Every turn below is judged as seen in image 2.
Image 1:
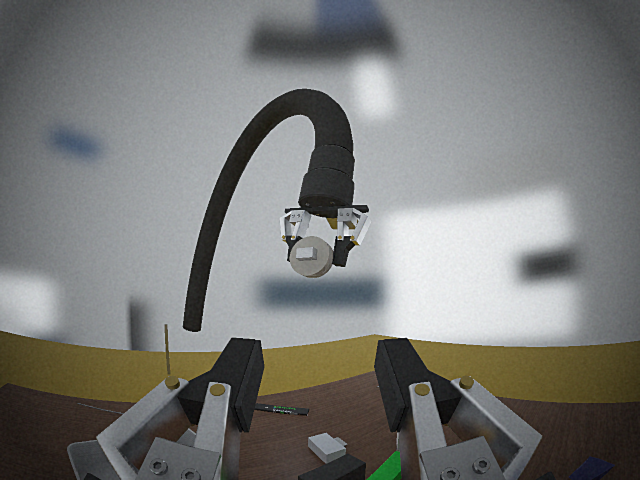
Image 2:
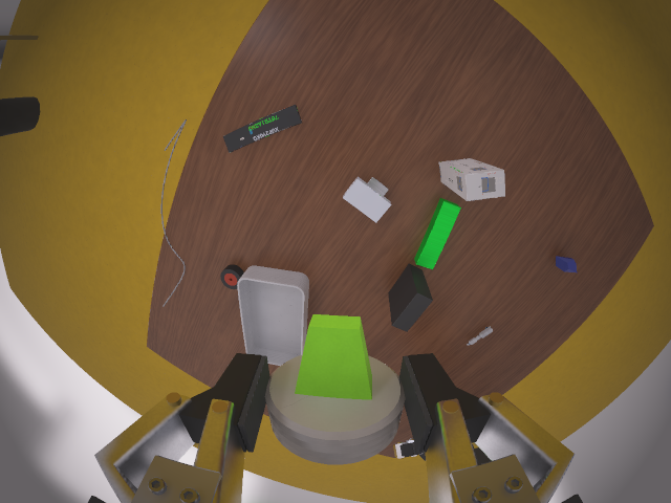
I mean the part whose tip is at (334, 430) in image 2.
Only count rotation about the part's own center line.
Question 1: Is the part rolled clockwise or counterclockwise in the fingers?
clockwise
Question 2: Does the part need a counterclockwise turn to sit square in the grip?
yes
